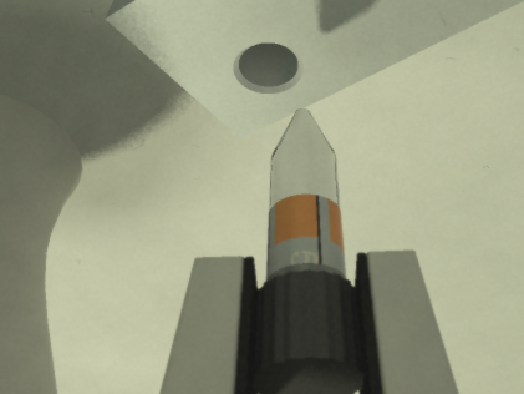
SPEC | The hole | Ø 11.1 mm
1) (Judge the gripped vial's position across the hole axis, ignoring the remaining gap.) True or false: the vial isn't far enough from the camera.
True

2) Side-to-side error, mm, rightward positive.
6 mm
